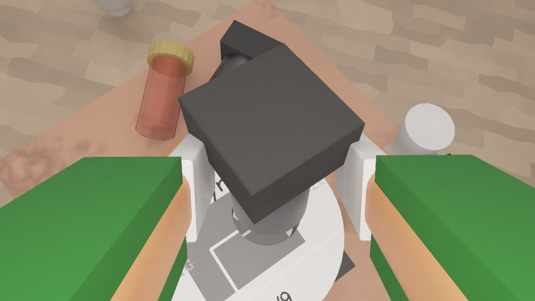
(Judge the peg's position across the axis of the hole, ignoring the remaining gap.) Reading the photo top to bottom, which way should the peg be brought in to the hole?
Toward the bottom

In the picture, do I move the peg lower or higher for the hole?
Move it lower in the picture.

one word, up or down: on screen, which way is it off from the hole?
up

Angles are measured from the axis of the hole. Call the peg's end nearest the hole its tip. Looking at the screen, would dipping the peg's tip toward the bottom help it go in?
No

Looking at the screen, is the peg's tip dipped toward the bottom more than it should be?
Yes

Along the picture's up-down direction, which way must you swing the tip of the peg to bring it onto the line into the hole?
Upward

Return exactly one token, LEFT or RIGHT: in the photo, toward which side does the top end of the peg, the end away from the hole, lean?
LEFT

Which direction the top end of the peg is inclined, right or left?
It is inclined to the left.
